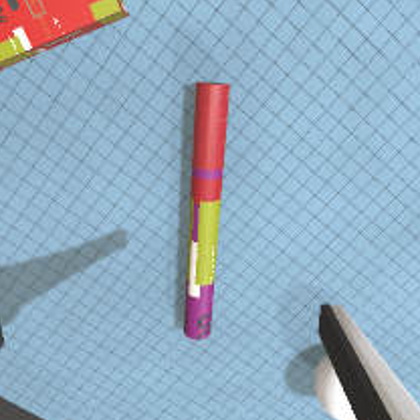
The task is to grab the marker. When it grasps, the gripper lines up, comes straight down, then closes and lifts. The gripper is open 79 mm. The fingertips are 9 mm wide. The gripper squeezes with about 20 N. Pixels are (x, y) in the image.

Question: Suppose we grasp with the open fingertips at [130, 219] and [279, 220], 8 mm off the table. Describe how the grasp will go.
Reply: It's held firmly, and lifts cleanly.
